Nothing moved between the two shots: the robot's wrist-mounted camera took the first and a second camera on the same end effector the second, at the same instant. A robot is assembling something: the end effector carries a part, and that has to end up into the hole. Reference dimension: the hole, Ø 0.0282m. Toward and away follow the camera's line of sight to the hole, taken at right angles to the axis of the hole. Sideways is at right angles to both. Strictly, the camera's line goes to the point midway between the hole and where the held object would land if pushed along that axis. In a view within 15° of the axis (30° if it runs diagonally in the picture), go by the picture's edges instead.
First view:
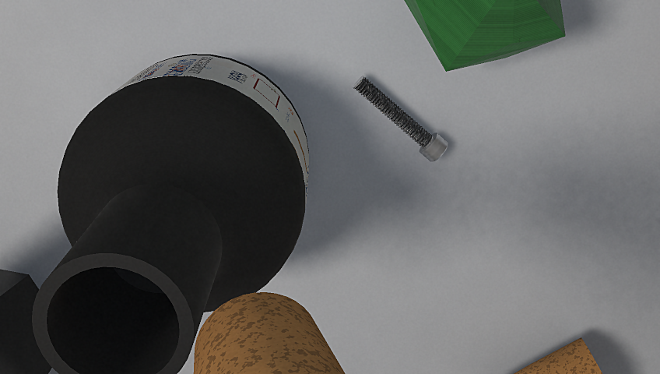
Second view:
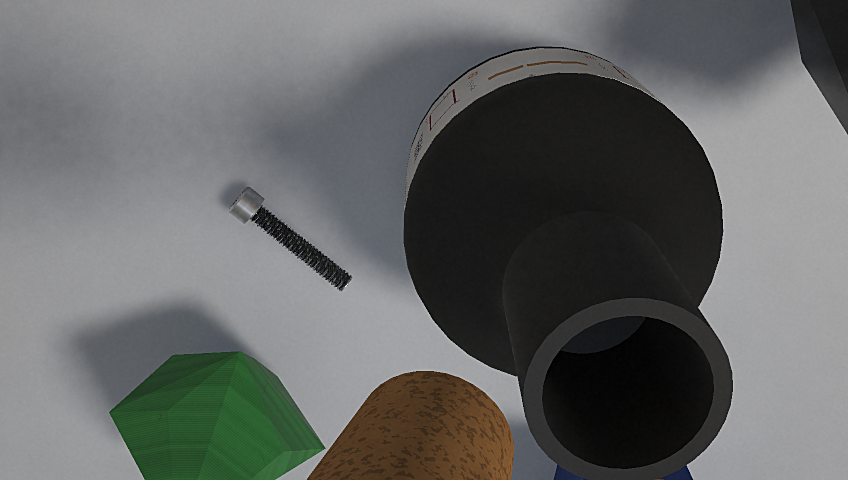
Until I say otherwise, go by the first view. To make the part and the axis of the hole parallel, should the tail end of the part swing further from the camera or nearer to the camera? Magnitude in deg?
further, 5 degrees
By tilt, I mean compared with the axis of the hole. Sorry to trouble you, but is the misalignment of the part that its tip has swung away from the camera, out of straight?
Yes
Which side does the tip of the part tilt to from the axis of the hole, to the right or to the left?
left
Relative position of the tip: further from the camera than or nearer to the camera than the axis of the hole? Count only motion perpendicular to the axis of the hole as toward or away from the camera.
nearer
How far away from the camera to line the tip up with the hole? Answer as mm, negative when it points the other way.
13
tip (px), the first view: [258, 349]
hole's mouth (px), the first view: [113, 327]
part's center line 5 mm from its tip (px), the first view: [261, 362]
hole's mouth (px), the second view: [627, 394]
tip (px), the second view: [433, 443]
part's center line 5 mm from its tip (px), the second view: [426, 461]
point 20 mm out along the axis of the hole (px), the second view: [654, 460]
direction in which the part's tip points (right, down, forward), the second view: [0.21, -0.33, 0.92]
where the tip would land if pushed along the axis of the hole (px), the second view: [432, 404]
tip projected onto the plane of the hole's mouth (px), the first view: [263, 319]
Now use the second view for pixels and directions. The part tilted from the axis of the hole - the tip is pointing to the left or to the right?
right
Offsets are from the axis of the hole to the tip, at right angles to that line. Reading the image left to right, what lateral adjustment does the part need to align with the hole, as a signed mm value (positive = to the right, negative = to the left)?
+32 mm
